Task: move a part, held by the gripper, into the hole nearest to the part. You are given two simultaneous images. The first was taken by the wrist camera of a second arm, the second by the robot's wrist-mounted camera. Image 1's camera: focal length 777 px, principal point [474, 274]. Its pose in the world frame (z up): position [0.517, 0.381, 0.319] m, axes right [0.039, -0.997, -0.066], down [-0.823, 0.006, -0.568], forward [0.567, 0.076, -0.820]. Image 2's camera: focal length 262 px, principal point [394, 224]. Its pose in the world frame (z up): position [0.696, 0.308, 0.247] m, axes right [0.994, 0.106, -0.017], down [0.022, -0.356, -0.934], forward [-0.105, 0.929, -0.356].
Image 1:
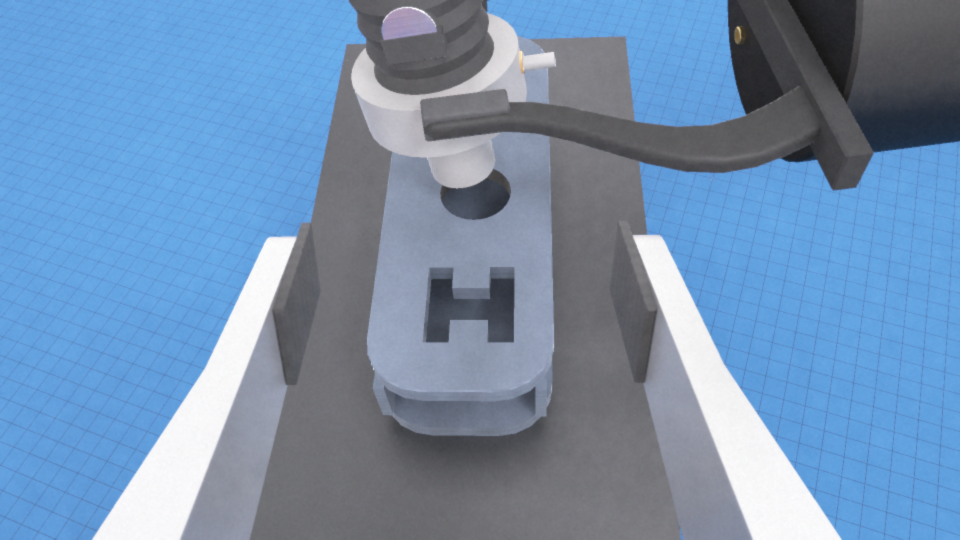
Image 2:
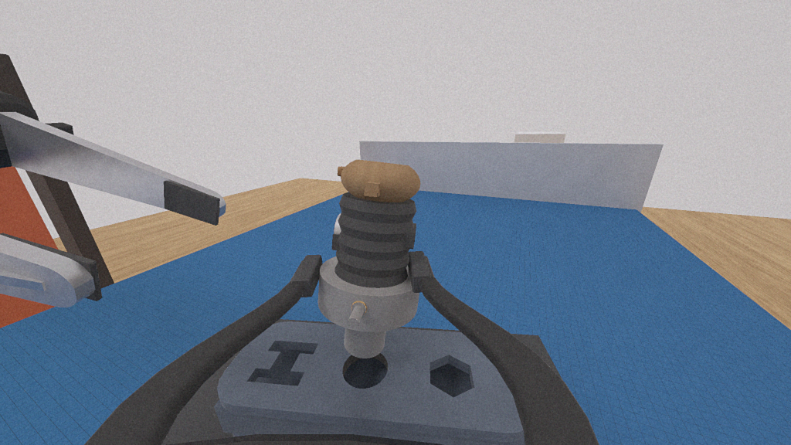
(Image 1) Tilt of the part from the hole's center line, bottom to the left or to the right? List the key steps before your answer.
Bottom at [464, 167]
50 mm back along its center line: [421, 12]
If it were straight, that would be at [448, 24]
The difference has a component of 25.8 px to the left
At about 4.14 px/mm, that's 25.8 / 4.14 = 6.2 mm
Its back end leans asin(6.2 / 50) = 7° that way, so its bottom points to the right
Answer: Right
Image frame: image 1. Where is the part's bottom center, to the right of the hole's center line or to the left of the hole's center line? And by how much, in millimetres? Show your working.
Bottom at [464, 167], hole at [475, 192]
Gap along the axis ≈ 11.6 mm
Pushed straight in, it lands at [467, 193]
Its miss has a component of 8.5 px to the left
Scale that way ≈ 3.29 px/mm
Offset = 8.5 / 3.29 = 2.6 mm
Answer: Left, 2.6 mm
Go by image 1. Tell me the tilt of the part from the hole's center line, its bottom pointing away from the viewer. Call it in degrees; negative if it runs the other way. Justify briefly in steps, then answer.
Bottom at [464, 167]
50 mm back along its center line: [421, 12]
If it were straight, that would be at [448, 24]
The difference has a component of 17.4 px away from the viewer
At about 2.61 px/mm, that's 17.4 / 2.61 = 6.7 mm
Its back end leans asin(6.7 / 50) = 8° that way, so its bottom points toward the viewer
Answer: -8
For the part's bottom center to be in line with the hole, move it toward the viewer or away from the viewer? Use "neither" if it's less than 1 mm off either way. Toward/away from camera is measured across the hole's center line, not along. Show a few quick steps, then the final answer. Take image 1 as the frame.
Image 1: bottom at [464, 167], hole at [475, 192]
Image 2: bottom at [364, 344], hole at [365, 367]
Let g be the gap along the axis, d the offset away from image 1's camera, and s the offset to the right in image 1
s ≈ -2.6 mm
In image 1 it looks 7.5 mm out along the axis: 0.65 g + 0.76 d + 0.01 s = 7.5
In image 2 it looks 0.3 mm across the axis (right is positive): 0.99 d - 0.15 s = 0.3
Solving: g = 11.7 mm, d = -0.1 mm
Answer: neither
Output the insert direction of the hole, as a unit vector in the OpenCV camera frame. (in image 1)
[0.07, 0.57, 0.82]
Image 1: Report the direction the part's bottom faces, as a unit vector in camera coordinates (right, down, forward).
[0.20, 0.65, 0.73]
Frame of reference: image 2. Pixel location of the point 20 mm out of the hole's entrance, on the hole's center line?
[362, 334]
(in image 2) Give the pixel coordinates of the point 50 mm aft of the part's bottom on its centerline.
[374, 243]
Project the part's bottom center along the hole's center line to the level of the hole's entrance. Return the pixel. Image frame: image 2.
[365, 362]
